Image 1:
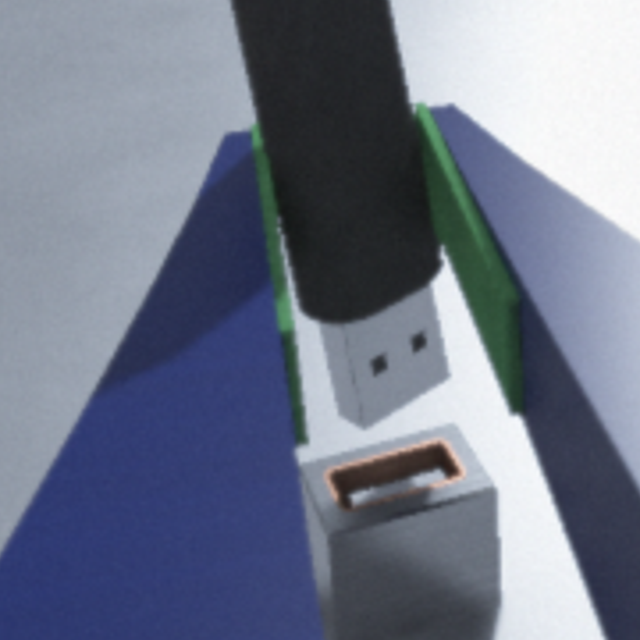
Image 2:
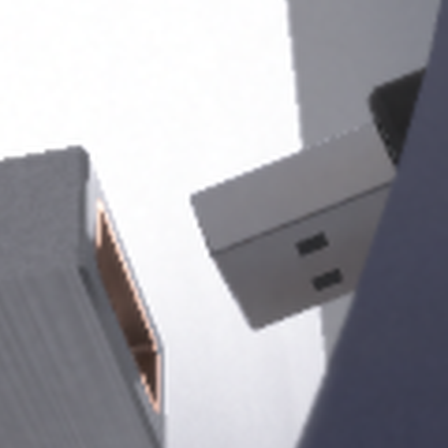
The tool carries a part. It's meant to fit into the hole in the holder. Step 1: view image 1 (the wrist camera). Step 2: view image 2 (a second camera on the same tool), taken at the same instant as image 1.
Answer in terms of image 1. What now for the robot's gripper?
Tilt the part's tail end 8° to the right and 9° toward the viewer, pivoting on its tip. Roll it 20° clockwise, as seen from its tail end. Move the part 0.6 mm to the left and 4.9 mm toward the viewer. Then push it straight in.
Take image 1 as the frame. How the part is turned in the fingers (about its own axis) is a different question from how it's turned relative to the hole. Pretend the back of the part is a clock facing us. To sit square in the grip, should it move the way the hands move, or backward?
It should move the way the hands move, 30°.
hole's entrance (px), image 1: [394, 474]
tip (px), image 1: [395, 397]
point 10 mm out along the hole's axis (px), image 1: [389, 390]
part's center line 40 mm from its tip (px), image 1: [316, 24]
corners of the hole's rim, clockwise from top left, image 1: [326, 472], [442, 440], [464, 475], [343, 510]
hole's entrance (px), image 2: [127, 309]
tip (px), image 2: [219, 266]
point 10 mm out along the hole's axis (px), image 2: [295, 278]
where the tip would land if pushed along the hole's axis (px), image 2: [137, 281]
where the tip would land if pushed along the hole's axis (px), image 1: [398, 439]
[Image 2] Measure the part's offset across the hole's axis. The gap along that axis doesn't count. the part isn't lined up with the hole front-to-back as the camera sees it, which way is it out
back, away from the camera
